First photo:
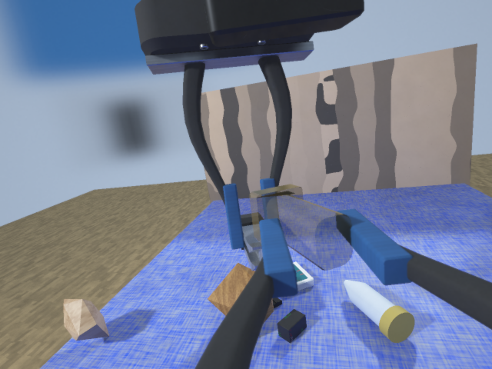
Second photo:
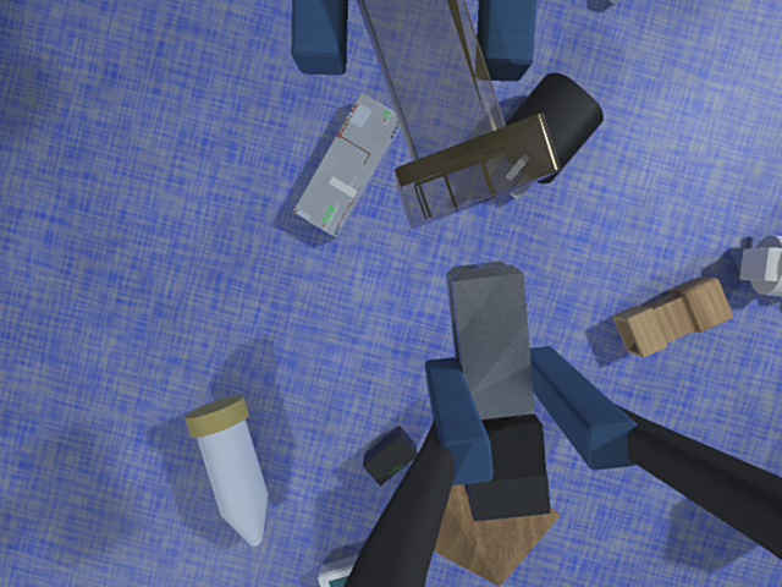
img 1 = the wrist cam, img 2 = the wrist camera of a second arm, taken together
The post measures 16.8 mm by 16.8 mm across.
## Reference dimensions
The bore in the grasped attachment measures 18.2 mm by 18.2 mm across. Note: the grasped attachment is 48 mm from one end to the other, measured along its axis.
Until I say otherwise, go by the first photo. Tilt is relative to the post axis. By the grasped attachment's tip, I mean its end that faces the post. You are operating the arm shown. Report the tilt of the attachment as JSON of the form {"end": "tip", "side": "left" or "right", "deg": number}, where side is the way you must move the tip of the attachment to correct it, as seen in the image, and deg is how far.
{"end": "tip", "side": "right", "deg": 13}

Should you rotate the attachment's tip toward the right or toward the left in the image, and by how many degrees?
Toward the right, 13°

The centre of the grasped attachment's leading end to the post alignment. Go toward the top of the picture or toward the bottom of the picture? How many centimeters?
3.04 cm down

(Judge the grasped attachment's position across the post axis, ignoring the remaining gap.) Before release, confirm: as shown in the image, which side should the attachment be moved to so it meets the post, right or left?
Left

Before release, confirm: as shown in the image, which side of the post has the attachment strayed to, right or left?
Right

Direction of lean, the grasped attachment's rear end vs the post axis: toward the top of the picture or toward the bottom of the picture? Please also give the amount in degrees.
1° down

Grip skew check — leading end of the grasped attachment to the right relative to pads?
no

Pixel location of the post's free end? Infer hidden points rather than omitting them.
(264, 256)

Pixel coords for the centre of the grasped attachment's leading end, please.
(273, 211)

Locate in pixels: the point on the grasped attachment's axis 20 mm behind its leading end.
(293, 221)

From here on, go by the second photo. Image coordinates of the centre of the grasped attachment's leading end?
(475, 204)

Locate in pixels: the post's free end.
(481, 265)

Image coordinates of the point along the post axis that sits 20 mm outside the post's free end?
(473, 186)

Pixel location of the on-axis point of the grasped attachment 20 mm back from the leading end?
(439, 98)

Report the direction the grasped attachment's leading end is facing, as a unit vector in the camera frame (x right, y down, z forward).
[0.34, 0.94, 0.09]

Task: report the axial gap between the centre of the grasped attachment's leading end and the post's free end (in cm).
1.50

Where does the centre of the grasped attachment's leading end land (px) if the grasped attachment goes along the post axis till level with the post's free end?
(483, 283)

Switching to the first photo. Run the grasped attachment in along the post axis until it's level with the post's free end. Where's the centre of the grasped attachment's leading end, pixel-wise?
(267, 205)
